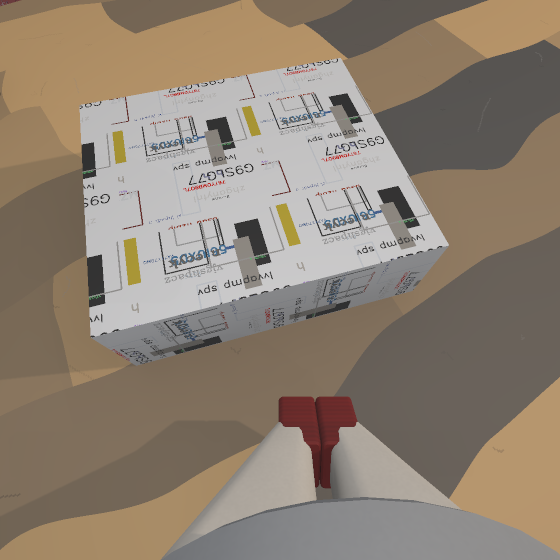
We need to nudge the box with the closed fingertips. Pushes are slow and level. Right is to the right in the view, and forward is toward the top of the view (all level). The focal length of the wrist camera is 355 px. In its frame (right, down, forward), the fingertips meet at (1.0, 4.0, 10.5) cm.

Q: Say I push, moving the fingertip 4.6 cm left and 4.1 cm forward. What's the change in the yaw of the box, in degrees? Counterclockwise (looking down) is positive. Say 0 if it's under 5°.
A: -18

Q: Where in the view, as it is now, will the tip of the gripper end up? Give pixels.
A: (175, 291)
